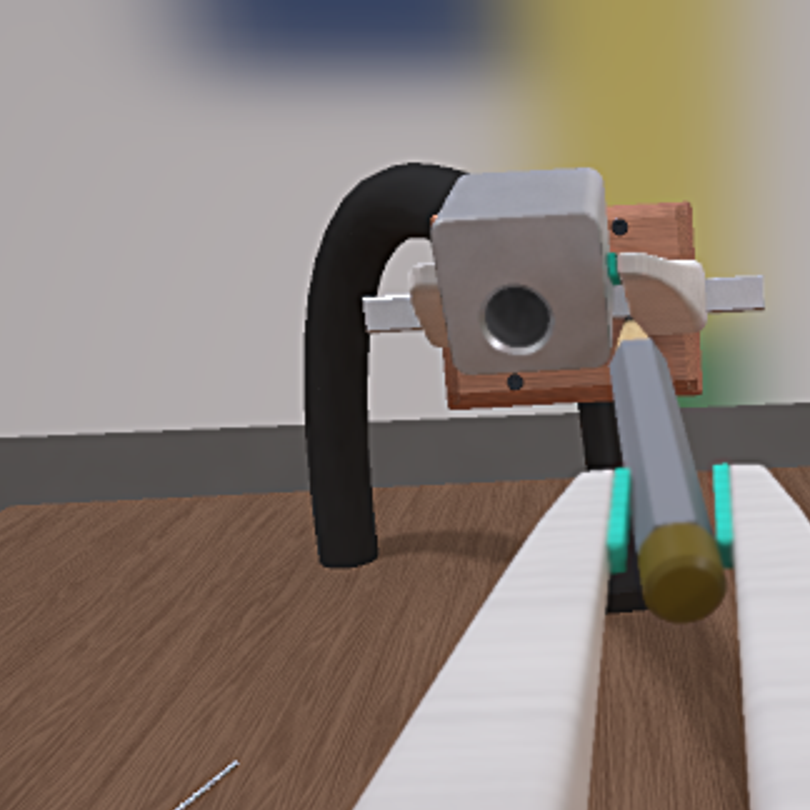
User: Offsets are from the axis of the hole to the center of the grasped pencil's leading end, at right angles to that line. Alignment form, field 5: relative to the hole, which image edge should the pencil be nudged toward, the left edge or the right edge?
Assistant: Left edge

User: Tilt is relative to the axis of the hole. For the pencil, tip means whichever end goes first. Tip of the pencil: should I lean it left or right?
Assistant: Right.
